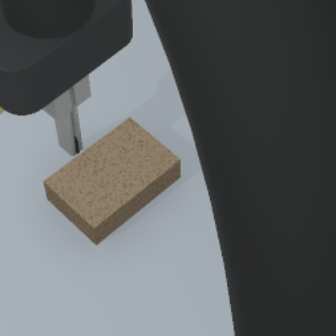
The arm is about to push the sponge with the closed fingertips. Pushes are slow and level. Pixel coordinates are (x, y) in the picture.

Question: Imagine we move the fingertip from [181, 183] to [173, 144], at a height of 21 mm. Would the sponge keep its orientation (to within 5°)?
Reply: No
